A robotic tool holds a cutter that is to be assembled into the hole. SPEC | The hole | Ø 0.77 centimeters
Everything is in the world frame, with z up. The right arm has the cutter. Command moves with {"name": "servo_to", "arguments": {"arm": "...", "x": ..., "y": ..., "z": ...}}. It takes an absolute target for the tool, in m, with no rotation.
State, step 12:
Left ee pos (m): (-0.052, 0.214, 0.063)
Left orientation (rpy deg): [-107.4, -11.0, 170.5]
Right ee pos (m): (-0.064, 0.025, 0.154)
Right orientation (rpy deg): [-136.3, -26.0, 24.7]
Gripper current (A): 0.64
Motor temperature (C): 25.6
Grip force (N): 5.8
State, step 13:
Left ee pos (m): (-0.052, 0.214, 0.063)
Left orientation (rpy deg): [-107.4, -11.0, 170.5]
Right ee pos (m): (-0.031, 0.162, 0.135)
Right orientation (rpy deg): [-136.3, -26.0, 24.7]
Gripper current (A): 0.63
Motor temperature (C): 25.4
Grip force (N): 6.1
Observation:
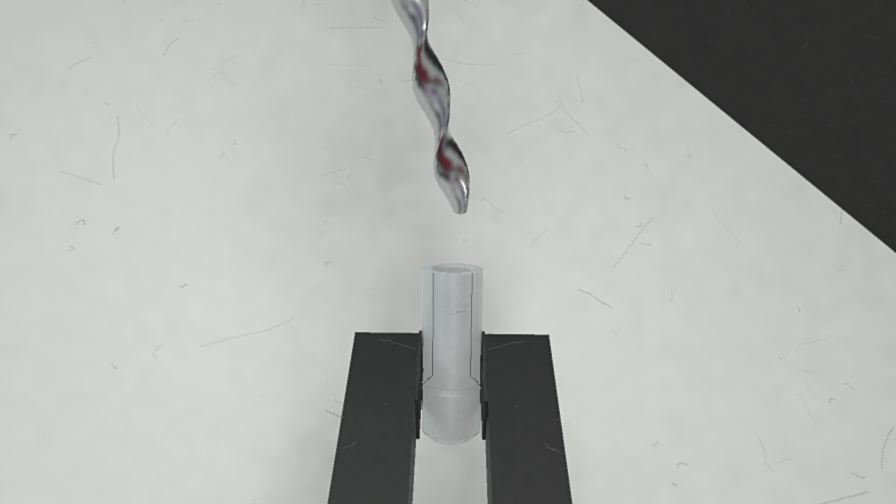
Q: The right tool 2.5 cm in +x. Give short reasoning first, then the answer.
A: Now at (-0.031, 0.162, 0.135)
Move by (0.025, 0.000, 0.000)
x: -0.031 + 0.025 = -0.006
y: 0.162 + 0.000 = 0.162
z: 0.135 + 0.000 = 0.135
=> {"name": "servo_to", "arguments": {"arm": "right", "x": -0.006, "y": 0.162, "z": 0.135}}

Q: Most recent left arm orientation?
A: [-107.4, -11.0, 170.5]

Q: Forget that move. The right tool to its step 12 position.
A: {"name": "servo_to", "arguments": {"arm": "right", "x": -0.064, "y": 0.025, "z": 0.154}}
